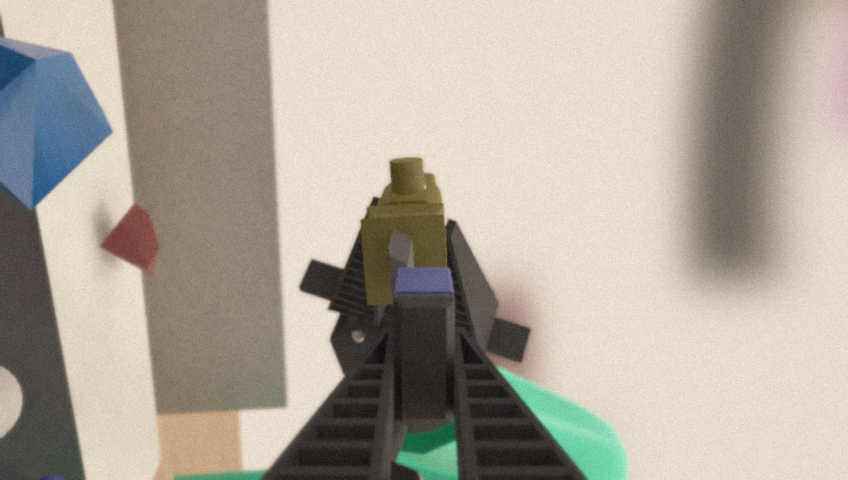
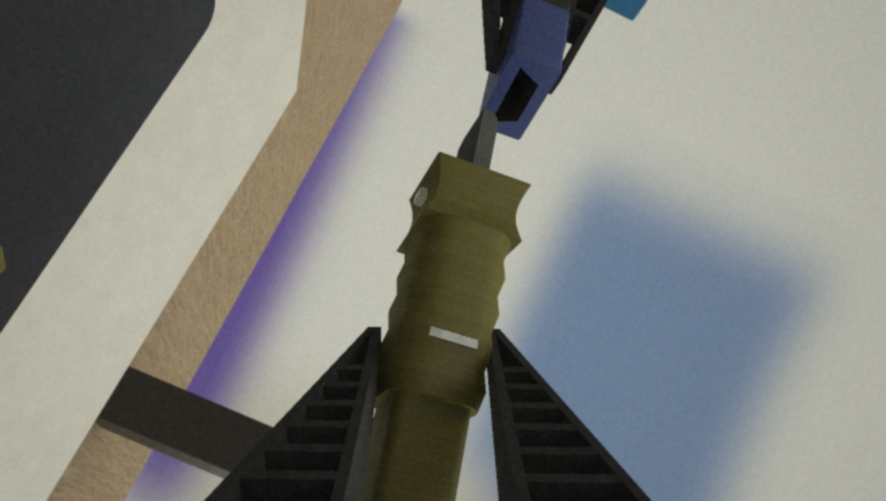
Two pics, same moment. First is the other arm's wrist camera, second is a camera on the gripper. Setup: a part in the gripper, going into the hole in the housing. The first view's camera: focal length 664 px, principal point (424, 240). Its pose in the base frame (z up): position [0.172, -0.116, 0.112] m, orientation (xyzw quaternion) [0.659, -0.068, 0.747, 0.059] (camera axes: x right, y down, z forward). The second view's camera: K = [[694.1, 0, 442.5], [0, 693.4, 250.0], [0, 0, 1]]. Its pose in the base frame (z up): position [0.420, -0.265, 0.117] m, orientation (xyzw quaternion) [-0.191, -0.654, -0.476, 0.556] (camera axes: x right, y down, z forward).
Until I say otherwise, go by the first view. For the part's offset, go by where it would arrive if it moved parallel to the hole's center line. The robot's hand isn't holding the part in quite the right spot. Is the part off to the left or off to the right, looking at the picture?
It's off to the left.
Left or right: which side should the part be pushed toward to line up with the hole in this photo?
right
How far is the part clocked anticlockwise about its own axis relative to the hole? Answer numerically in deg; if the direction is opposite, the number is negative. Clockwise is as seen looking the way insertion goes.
-3
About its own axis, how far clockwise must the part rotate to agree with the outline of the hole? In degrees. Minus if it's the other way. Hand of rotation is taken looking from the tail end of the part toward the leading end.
-3
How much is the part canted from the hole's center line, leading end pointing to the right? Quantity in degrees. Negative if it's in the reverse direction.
-1
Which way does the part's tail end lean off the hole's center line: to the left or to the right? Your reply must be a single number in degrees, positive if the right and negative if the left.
1
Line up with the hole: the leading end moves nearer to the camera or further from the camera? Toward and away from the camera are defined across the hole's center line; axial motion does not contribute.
further
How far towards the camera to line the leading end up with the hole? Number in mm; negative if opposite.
-6.4
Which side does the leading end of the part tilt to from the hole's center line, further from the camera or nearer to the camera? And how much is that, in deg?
5° further
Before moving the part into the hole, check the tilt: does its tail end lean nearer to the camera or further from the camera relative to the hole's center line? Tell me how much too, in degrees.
5° nearer
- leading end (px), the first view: (400, 285)
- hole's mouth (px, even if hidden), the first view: (423, 322)
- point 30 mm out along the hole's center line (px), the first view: (423, 285)
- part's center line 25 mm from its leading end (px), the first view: (406, 252)
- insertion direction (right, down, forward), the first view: [0.00, 0.19, -0.98]
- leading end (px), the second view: (481, 125)
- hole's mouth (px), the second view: (516, 99)
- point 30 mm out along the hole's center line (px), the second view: (495, 208)
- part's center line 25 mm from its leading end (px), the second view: (461, 221)
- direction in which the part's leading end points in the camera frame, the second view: [0.19, -0.87, 0.45]
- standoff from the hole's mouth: 4.4 mm
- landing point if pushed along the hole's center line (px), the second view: (484, 111)
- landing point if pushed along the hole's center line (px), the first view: (399, 291)
